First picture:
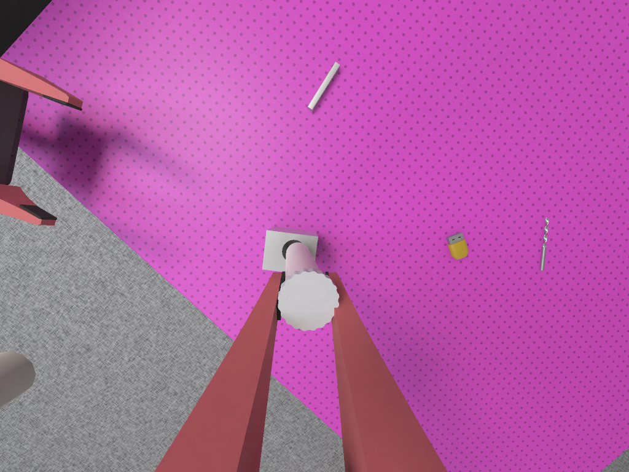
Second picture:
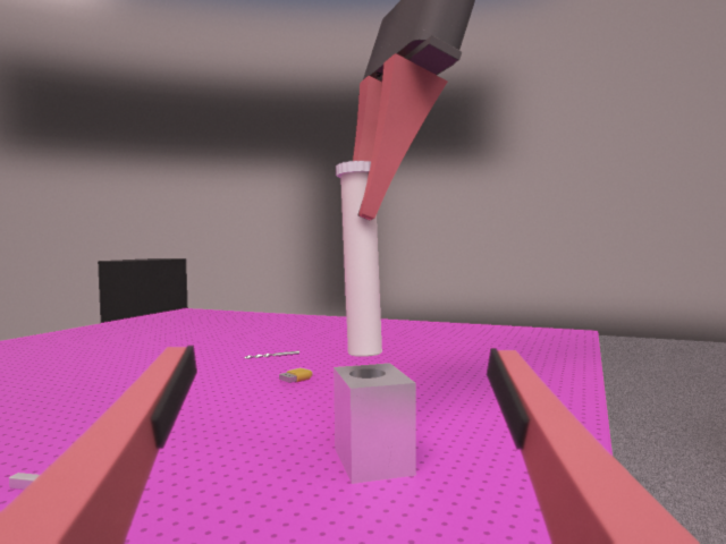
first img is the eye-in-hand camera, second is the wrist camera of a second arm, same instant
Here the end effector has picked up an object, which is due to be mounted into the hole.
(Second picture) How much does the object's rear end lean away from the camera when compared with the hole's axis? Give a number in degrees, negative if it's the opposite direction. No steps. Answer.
3.4

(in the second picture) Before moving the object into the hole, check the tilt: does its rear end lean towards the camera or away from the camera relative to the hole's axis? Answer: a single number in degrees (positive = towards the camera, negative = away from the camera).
-3.4

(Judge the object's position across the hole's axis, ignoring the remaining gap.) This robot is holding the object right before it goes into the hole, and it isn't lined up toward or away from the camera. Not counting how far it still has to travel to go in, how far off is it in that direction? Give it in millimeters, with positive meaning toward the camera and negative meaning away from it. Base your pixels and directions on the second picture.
-4.1 mm

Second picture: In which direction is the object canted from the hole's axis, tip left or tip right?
Right

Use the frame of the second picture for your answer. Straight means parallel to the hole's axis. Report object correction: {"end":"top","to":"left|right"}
{"end":"top","to":"right"}
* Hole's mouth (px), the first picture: [293, 251]
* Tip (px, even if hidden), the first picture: [297, 253]
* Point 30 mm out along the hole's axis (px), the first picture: [292, 257]
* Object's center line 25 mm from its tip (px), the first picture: [298, 258]
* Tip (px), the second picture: [365, 353]
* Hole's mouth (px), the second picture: [367, 373]
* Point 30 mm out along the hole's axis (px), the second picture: [366, 329]
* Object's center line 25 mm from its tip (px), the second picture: [363, 317]
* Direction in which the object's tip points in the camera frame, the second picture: [0.04, 1.00, 0.00]
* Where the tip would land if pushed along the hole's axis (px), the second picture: [365, 371]
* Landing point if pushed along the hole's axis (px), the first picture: [298, 251]

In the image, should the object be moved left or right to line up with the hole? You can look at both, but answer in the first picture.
Left

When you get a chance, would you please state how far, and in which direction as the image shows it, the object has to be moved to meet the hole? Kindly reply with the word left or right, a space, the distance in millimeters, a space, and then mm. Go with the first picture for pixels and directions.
left 4.3 mm
